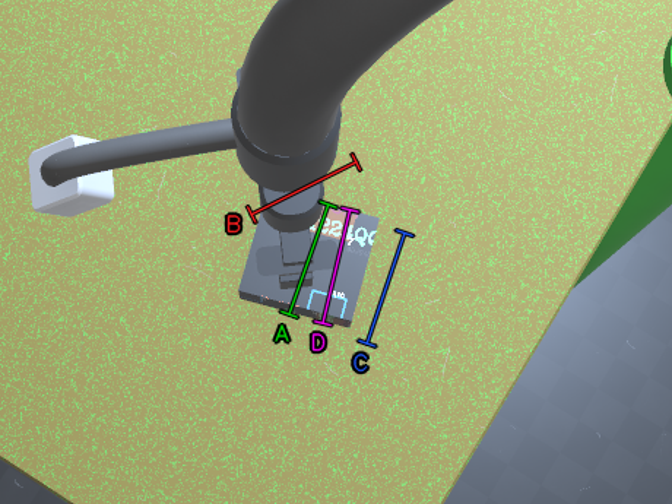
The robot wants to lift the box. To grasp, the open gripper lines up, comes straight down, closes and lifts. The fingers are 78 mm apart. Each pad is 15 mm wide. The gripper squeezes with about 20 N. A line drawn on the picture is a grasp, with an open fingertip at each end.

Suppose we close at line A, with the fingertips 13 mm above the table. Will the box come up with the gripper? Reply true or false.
true
